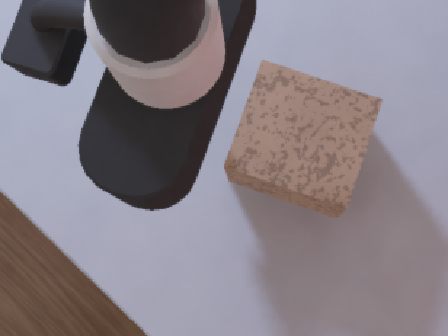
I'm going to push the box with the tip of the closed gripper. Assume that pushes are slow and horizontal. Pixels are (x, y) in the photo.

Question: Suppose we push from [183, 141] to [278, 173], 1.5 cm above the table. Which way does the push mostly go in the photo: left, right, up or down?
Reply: right

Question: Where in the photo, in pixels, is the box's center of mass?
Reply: [301, 142]

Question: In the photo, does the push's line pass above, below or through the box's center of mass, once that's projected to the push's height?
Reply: Below it

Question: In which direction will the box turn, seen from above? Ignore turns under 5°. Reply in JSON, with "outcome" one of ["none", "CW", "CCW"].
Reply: {"outcome": "CCW"}
